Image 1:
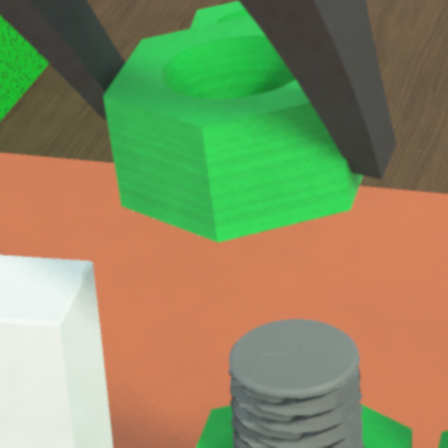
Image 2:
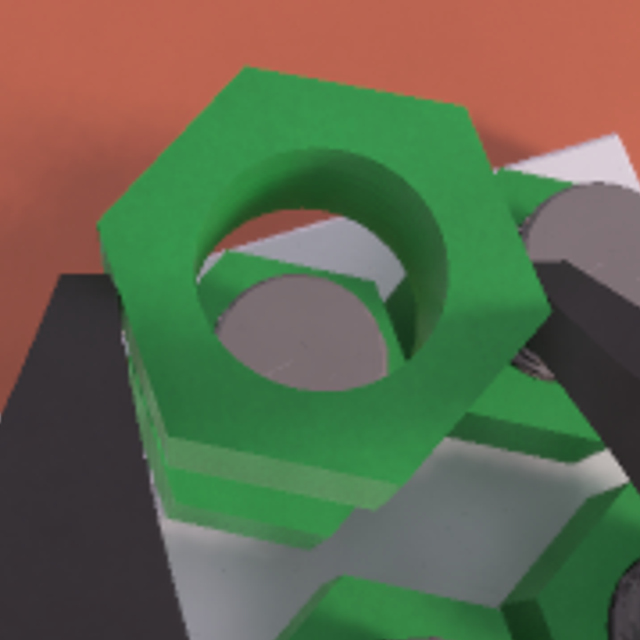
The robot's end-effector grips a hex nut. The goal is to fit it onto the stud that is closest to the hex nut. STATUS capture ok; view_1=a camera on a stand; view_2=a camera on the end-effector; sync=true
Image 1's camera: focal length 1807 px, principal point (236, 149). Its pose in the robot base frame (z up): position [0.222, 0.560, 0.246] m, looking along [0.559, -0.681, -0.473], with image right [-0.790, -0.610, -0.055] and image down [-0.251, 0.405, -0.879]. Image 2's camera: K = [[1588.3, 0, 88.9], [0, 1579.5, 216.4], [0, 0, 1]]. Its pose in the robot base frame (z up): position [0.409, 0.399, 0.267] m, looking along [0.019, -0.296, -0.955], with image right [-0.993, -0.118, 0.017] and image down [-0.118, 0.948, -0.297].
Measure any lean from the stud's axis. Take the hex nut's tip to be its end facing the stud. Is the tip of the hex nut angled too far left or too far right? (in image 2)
Too far right
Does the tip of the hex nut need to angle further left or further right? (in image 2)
Further left
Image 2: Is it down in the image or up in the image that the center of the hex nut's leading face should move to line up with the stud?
Up
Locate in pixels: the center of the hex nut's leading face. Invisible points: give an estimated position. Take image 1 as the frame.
(249, 177)
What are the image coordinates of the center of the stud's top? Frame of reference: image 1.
(293, 353)
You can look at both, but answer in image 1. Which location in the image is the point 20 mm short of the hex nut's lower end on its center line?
(236, 68)
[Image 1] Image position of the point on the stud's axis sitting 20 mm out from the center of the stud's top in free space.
(288, 256)
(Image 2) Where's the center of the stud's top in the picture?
(299, 356)
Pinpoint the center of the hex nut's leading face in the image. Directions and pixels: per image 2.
(303, 315)
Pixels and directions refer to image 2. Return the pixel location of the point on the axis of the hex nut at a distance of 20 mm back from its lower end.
(320, 267)
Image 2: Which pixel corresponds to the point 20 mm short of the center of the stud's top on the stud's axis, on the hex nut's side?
(323, 321)
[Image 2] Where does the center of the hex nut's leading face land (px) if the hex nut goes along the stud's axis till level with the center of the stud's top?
(263, 381)
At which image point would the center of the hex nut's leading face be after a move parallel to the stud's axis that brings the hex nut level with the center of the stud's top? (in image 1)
(260, 355)
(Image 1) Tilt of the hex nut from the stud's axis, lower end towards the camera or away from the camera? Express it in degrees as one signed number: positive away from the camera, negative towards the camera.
-1.8
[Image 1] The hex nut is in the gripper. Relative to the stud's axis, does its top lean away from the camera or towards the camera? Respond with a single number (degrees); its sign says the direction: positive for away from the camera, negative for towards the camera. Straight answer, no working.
1.8
